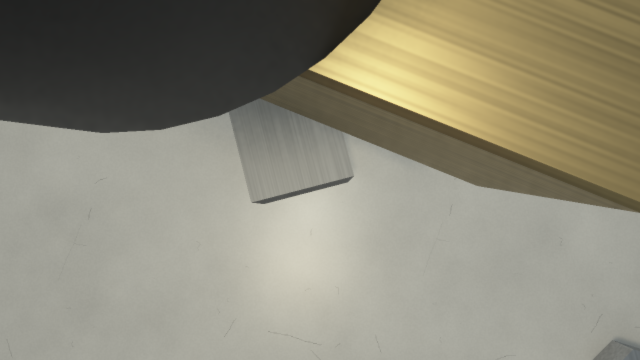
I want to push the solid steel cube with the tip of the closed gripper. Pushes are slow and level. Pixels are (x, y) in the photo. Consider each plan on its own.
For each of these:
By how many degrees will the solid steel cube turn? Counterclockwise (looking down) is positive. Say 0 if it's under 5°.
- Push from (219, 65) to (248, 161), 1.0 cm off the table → 56
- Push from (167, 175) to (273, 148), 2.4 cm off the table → 0
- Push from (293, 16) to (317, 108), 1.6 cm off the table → -29
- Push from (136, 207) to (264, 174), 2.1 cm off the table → 18
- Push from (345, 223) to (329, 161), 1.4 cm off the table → 21
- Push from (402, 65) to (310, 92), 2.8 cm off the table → 26
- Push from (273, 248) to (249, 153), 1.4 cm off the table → -46
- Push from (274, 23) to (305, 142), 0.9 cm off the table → -37
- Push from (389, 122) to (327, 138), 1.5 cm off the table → 0
